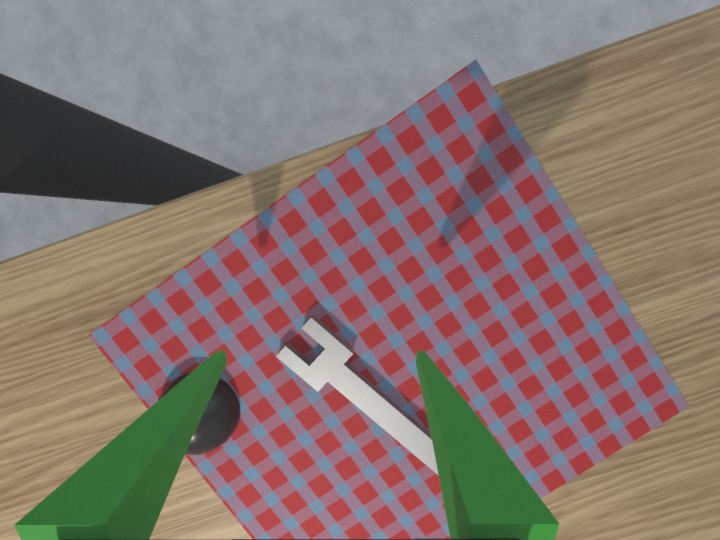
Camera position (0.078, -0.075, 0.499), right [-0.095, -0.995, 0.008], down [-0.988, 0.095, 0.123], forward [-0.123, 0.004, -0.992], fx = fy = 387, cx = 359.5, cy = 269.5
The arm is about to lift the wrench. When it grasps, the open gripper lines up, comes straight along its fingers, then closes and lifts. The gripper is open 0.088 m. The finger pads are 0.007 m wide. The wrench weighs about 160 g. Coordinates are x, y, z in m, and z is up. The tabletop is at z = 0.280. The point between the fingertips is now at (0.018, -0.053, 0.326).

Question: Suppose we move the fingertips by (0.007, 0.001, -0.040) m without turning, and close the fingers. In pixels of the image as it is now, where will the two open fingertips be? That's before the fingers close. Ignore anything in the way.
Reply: (247, 319) and (403, 319)

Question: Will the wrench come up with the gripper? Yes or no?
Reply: No
